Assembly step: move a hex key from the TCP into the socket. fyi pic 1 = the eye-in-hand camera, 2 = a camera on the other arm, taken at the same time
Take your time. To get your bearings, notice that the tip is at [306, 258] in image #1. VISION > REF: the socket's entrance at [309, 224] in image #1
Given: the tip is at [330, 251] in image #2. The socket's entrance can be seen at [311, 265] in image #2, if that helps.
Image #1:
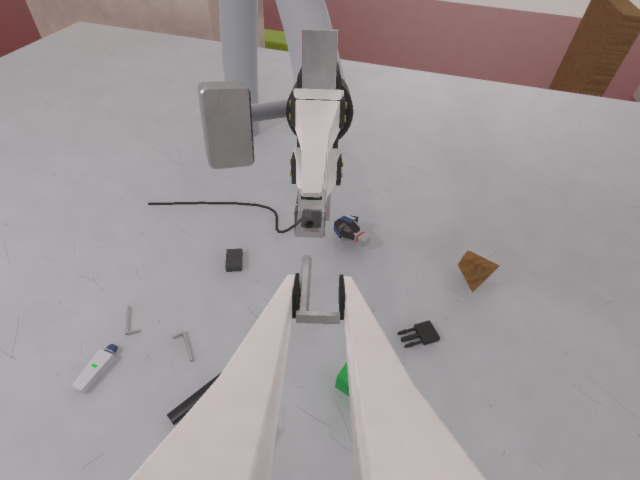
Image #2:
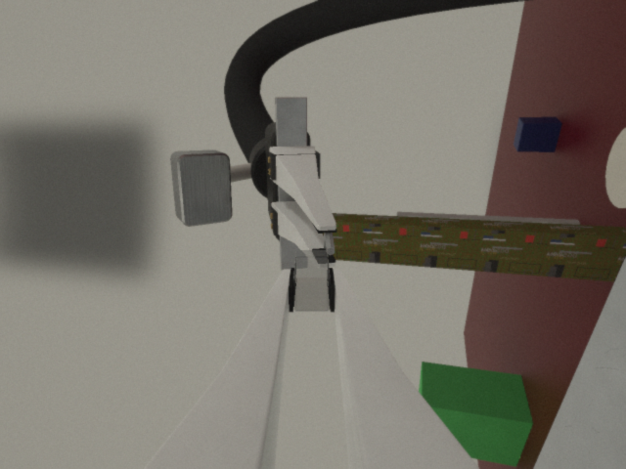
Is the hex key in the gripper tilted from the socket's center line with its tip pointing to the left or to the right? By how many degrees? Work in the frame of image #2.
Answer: 0.0°

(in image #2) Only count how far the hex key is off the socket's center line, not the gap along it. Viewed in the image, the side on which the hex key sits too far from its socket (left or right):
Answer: Right

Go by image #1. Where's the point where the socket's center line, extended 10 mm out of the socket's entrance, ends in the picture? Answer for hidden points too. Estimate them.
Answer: [308, 237]

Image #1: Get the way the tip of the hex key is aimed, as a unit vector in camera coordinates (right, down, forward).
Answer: [0.02, -0.52, 0.85]

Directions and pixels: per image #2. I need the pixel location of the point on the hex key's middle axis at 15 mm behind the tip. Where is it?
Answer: [329, 238]

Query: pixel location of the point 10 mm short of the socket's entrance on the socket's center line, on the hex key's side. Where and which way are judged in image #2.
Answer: [311, 255]

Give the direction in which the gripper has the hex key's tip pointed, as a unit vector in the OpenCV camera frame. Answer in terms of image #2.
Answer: [0.00, 0.35, -0.94]

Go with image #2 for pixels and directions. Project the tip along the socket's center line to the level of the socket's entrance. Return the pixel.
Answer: [332, 264]

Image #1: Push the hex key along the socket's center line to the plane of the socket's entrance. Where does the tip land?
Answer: [308, 241]
